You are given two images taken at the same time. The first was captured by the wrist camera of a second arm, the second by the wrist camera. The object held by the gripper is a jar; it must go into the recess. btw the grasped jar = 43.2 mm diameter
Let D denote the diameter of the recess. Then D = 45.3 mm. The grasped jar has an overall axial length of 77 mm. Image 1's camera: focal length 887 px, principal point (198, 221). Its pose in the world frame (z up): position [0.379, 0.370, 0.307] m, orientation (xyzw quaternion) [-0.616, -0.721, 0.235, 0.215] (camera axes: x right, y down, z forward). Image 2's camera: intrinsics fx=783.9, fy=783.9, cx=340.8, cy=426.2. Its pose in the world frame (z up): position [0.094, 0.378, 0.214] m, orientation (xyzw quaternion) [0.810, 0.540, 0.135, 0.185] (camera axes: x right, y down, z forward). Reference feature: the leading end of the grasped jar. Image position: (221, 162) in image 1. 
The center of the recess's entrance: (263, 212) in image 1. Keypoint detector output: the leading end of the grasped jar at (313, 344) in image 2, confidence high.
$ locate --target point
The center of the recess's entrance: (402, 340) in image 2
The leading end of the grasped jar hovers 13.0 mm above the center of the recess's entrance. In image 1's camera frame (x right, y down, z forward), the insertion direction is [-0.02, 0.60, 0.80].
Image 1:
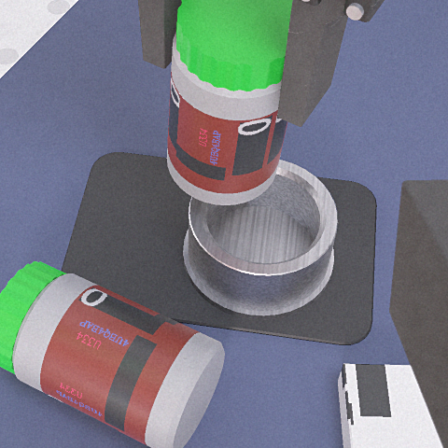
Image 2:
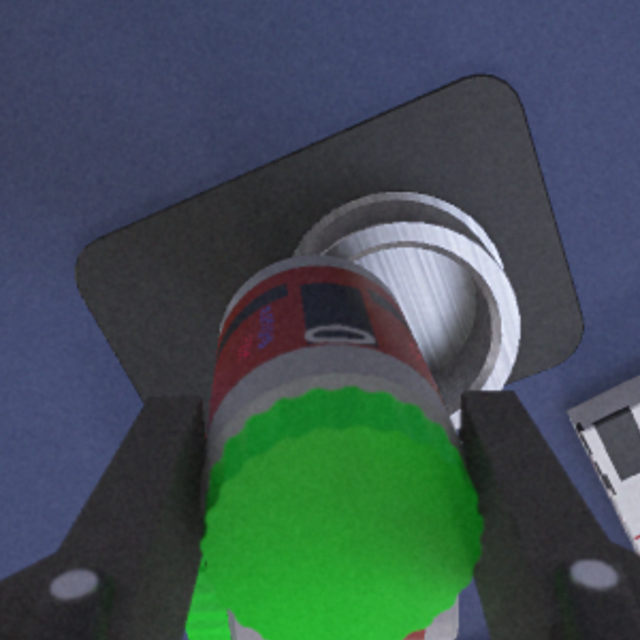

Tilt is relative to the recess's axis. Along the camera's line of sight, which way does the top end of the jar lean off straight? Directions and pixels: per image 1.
Toward the camera
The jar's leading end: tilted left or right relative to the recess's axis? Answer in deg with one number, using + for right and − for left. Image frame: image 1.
-2.7
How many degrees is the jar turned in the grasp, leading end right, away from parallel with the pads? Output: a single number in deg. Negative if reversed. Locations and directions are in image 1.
-4.1
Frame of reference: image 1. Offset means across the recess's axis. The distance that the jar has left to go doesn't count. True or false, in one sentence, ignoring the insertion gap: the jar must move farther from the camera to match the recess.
False, it must not move farther from the camera.
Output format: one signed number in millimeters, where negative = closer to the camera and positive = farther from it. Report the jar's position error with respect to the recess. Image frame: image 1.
13
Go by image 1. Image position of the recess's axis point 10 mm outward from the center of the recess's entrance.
(265, 196)
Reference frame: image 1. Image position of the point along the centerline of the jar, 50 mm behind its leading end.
(233, 75)
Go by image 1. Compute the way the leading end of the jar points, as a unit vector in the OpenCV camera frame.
[-0.06, 0.55, 0.84]
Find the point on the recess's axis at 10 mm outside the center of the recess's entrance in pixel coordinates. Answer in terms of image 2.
(406, 355)
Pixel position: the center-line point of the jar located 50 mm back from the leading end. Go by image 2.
(330, 455)
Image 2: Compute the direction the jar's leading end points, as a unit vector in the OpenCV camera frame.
[-0.09, -0.48, 0.87]
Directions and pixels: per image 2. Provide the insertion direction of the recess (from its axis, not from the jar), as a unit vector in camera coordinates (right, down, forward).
[-0.02, -0.45, 0.89]
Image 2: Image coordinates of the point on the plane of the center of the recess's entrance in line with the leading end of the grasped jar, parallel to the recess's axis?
(314, 325)
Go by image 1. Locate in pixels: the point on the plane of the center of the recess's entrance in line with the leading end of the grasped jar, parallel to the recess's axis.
(220, 183)
